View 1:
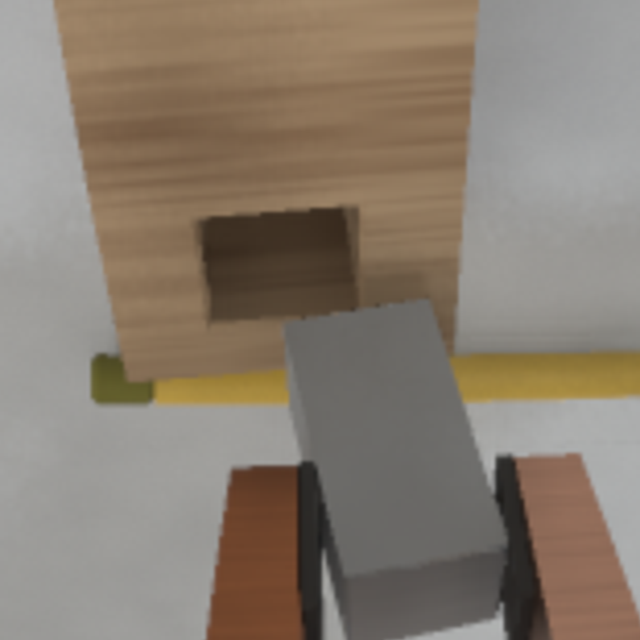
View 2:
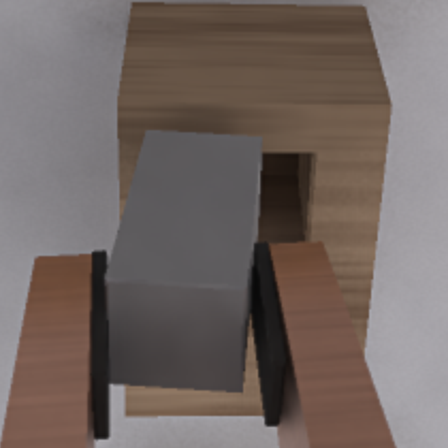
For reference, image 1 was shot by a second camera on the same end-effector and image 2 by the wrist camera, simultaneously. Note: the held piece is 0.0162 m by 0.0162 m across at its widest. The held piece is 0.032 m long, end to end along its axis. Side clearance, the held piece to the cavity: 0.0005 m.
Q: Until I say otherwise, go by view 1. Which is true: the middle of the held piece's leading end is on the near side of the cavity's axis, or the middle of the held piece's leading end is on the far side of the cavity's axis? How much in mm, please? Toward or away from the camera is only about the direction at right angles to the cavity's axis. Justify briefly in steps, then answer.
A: View 1: tip at [356, 353], cavity at [282, 270]
View 2: tip at [203, 180], cavity at [252, 201]
Let g be the gap along the axis, d the offset away from view 1's camera, and s the offset to the right in view 1
s ≈ 7.0 mm
In view 1 it looks 10.1 mm out along the axis: 0.74 g + 0.67 d - 0.02 s = 10.1
In view 2 it looks -3.4 mm out along the axis: 0.61 g - 0.79 d - 0.02 s = -3.4
Solving: g = 5.9 mm, d = 8.7 mm
=> 8.7 mm to the far side
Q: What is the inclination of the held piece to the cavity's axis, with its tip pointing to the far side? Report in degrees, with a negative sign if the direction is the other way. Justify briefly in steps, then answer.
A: If it were straight, the held piece would be seen about 52° from end-on
It's seen about 54° from end-on
Its rear end leans 54 - 52 = 2° to the far side, so its tip points to the near side
=> -2
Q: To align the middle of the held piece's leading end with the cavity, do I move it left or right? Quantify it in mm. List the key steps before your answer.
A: Tip at [356, 353], cavity at [282, 270]
Gap along the axis ≈ 5.9 mm
Pushed straight in, it lands at [350, 313]
Its miss has a component of 62.0 px right
Scale that way ≈ 8.82 px/mm
Offset = 62.0 / 8.82 = 7.0 mm
=> 7.0 mm left
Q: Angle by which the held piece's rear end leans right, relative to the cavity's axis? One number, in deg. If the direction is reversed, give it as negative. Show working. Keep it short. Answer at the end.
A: Tip at [356, 353]
30 mm back along its center line: [421, 586]
If it were straight, that would be at [393, 587]
The difference has a component of 28.4 px right
At about 10.01 px/mm, that's 28.4 / 10.01 = 2.8 mm
Its rear end leans asin(2.8 / 30) = 5° that way, so its tip points left
=> 5
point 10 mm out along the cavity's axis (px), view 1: [289, 340]
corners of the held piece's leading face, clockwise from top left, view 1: [282, 320], [428, 295], [423, 383], [289, 407]
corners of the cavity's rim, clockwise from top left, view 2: [196, 154], [312, 155], [305, 246], [194, 246]
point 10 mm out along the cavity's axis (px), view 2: [254, 245]
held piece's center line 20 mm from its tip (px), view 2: [187, 272]
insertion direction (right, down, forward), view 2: [-0.05, -0.46, 0.89]
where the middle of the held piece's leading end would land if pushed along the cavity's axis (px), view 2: [203, 156]
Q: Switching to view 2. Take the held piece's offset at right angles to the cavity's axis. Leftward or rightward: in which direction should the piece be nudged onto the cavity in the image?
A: Rightward
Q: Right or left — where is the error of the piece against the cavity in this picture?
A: Left
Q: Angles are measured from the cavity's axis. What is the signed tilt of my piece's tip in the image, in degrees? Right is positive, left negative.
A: 5°
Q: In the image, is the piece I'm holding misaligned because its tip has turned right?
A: Yes
